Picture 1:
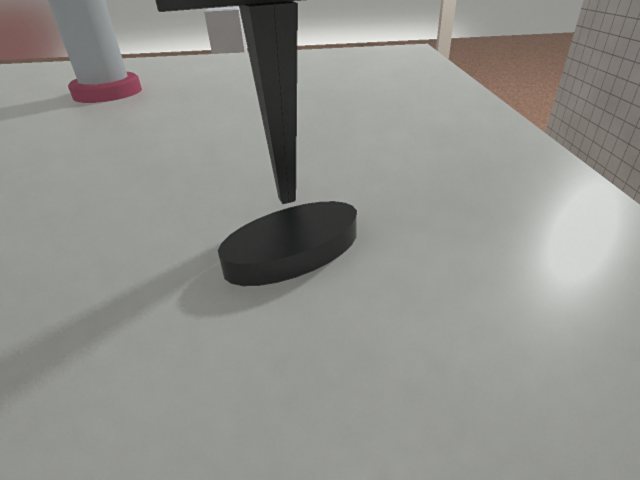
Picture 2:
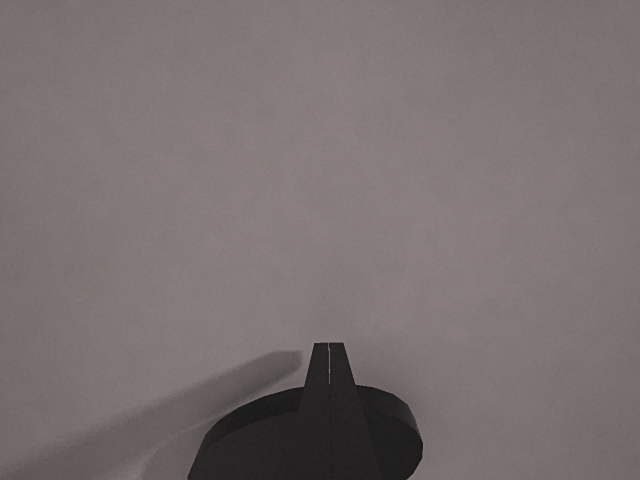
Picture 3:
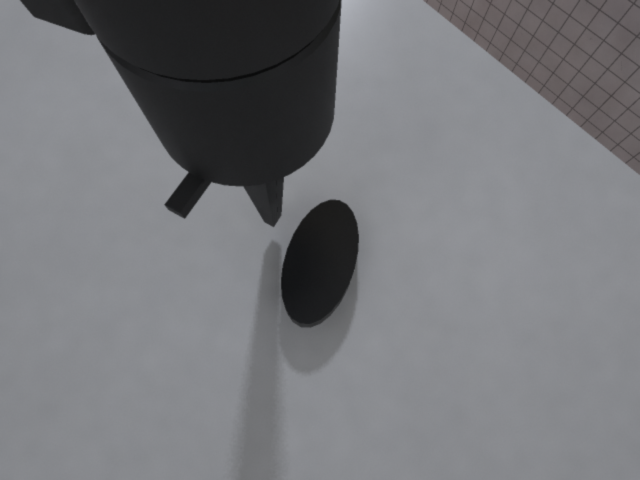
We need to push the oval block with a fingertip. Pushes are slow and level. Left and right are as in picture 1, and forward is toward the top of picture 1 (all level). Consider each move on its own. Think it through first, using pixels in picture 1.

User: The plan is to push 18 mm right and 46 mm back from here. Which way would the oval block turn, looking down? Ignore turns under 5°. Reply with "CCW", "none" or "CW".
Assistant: Center of mass: [292, 240]
Path: [287, 201] to [312, 239]
Looking along the push, its line passes 10 mm left of the center of mass.
Pushing on the left turns it clockwise.
Answer: CW

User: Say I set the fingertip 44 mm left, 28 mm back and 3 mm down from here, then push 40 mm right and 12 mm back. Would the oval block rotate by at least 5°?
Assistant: Center of mass: [292, 240]
Path: [213, 230] to [276, 239]
Looking along the push, its line passes 1 mm left of the center of mass.
That leaves almost no lever to turn it.
Answer: No.
